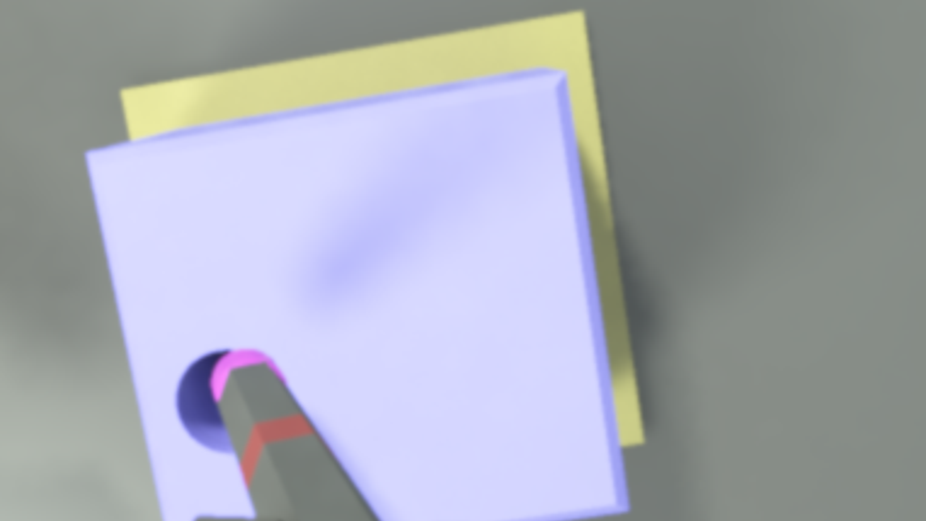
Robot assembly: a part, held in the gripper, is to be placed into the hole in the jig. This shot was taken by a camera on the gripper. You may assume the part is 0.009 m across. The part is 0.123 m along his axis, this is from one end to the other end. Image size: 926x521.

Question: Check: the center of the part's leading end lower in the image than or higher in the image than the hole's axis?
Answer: higher

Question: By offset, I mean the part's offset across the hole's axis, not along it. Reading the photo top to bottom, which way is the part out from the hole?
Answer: Toward the top

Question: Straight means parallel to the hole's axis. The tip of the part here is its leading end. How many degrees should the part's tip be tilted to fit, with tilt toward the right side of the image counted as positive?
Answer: 13°

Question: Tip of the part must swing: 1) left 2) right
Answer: 2

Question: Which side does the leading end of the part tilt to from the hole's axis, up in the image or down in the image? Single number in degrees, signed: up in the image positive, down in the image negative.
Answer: -5

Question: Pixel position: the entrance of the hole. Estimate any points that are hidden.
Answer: [229, 402]

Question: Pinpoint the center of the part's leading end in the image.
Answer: [246, 381]

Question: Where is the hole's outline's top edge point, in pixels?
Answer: [227, 349]

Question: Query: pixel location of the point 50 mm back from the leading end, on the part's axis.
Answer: [282, 451]

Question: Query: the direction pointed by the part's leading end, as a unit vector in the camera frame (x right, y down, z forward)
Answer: [-0.19, -0.12, 0.97]

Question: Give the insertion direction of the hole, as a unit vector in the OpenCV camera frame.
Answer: [0.03, -0.21, 0.98]

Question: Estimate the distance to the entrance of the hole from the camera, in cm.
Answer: 20.6 cm

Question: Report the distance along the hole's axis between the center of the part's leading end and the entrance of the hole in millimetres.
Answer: 13.6 mm

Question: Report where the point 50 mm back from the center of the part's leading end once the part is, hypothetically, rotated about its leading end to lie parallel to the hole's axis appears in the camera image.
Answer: [169, 495]

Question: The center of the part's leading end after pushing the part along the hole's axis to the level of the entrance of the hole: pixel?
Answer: [260, 359]
